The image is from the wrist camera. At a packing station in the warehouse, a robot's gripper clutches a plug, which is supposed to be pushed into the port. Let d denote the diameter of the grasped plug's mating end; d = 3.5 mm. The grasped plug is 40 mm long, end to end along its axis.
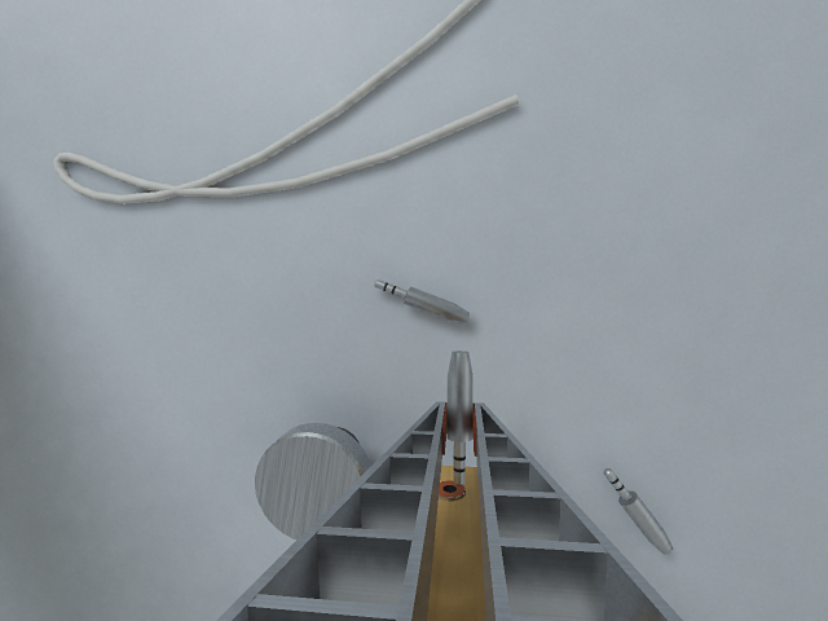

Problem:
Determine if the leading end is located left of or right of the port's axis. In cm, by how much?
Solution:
right, 0.29 cm
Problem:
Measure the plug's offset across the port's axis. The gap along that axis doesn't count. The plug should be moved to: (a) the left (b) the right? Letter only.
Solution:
a
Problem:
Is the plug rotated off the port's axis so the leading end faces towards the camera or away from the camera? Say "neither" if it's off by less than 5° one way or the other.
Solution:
neither
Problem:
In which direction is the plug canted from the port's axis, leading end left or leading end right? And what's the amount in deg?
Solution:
0°
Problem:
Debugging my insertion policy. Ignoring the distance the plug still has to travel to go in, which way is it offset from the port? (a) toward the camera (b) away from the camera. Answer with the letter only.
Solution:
a
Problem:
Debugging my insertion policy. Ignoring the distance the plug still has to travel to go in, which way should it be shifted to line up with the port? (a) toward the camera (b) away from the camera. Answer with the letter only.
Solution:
b
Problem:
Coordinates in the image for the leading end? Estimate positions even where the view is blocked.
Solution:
(459, 483)
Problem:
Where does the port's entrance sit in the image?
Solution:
(449, 488)
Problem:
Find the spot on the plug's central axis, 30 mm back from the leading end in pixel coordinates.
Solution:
(460, 384)
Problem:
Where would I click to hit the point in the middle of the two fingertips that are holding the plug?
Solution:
(459, 412)
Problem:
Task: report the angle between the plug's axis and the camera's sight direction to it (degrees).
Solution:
64°
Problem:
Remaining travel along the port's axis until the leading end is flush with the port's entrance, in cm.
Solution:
0.33 cm
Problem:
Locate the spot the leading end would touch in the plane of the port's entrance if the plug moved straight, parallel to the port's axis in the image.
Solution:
(459, 494)
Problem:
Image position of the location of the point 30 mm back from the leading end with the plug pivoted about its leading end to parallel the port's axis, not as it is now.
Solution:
(459, 386)
